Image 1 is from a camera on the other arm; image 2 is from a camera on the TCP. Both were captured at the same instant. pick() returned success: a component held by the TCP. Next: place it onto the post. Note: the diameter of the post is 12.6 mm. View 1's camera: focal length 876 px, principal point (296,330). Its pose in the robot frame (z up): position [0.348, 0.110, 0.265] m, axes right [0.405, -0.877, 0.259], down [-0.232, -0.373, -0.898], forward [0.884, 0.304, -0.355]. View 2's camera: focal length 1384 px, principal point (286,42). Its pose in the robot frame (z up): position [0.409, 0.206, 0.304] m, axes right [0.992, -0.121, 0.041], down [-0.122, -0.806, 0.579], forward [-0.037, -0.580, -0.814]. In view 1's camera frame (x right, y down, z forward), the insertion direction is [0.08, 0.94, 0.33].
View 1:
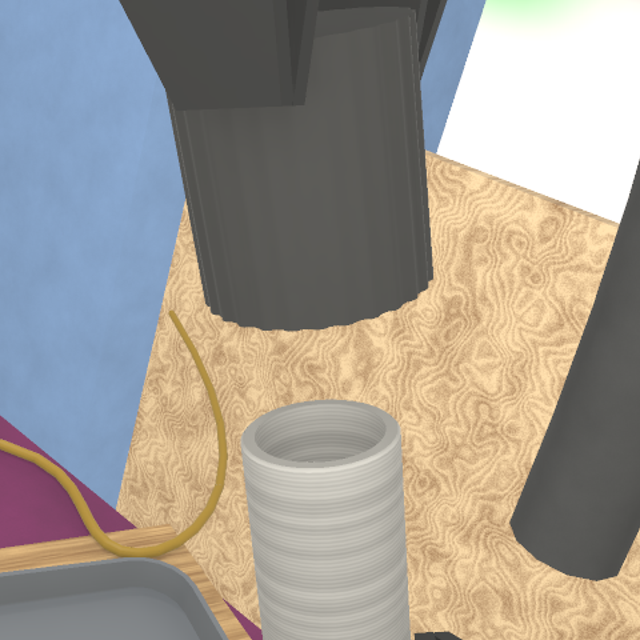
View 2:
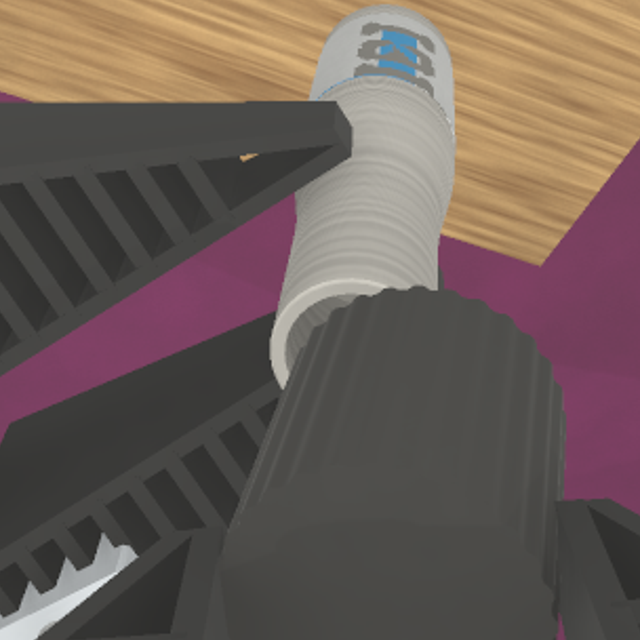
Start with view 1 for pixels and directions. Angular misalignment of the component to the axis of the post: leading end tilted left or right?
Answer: right

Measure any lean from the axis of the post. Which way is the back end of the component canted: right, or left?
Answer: It's canted left.

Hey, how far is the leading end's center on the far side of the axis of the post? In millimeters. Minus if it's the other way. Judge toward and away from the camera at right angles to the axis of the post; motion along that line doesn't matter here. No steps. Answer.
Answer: +5.7

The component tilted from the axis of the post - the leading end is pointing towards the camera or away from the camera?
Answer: away

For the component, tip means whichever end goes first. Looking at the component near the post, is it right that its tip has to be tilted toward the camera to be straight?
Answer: Yes
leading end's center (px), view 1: (318,281)
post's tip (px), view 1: (320,431)
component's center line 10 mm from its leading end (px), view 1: (302,159)
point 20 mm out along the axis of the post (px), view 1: (299,175)
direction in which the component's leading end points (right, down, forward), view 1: [0.13, 0.90, 0.42]
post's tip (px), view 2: (353,356)
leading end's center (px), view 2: (425,410)
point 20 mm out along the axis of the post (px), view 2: (334,525)
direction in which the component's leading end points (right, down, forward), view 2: [0.21, -0.30, 0.93]
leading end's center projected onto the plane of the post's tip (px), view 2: (426,332)
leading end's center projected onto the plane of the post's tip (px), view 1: (327,400)
